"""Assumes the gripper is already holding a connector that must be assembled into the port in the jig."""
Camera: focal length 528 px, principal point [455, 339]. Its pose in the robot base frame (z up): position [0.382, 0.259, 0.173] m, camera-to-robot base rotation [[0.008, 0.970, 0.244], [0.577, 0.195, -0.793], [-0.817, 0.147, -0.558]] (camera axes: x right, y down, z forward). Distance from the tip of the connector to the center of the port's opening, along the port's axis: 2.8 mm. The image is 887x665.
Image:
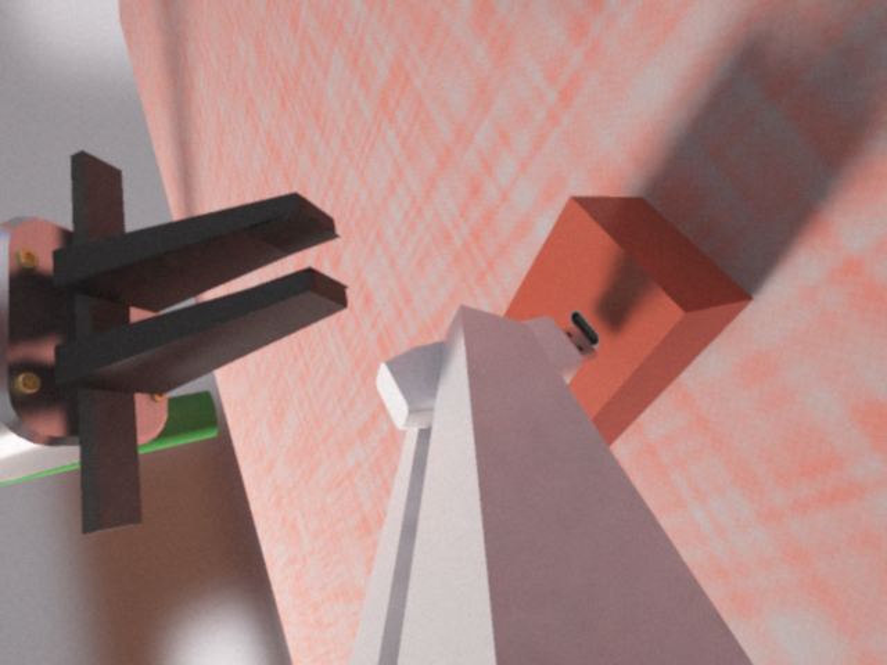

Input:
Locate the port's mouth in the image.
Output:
[584, 328]

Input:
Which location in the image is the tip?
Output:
[584, 342]

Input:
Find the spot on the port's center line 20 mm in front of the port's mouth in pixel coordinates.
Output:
[509, 343]

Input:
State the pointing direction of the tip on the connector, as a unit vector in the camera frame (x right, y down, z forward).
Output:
[0.84, -0.20, 0.51]

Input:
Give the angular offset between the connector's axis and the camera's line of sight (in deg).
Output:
46

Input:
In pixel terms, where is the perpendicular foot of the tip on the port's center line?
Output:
[575, 330]

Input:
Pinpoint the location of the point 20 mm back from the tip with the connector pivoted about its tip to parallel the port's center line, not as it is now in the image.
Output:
[506, 359]

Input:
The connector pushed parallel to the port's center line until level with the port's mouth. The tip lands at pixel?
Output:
[593, 340]

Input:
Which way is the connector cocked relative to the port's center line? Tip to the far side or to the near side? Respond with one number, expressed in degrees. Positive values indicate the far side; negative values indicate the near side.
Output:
-4

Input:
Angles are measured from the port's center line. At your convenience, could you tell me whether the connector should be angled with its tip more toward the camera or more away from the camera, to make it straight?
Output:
Away

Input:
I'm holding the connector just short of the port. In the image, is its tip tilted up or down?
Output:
Up

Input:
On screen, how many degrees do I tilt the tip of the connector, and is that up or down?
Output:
2°, down

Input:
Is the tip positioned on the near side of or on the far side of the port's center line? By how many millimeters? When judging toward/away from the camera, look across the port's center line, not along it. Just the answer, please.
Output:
1.7 mm to the near side

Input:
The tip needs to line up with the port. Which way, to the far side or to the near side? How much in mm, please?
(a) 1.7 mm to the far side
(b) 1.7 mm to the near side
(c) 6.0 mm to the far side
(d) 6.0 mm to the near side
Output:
a

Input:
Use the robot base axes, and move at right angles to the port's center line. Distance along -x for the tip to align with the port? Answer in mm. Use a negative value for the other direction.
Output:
1.9

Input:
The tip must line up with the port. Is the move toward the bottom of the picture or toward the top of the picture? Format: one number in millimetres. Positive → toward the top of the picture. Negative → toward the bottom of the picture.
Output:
2.6

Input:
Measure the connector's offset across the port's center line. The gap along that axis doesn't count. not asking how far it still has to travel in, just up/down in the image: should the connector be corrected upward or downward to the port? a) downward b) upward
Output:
b

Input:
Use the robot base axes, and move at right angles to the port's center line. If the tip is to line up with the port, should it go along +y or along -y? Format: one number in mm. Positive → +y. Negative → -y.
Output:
-2.5

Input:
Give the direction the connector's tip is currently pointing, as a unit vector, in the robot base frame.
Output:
[-0.06, 0.04, -1.00]

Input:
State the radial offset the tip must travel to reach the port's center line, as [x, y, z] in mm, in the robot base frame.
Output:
[-1.9, -2.5, 0.0]

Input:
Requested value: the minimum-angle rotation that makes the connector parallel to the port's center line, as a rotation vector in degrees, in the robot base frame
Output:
[-2, -4, 0]

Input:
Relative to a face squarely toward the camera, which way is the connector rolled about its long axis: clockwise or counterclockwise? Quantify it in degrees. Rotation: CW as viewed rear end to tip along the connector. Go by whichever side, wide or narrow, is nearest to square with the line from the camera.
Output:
31° counterclockwise
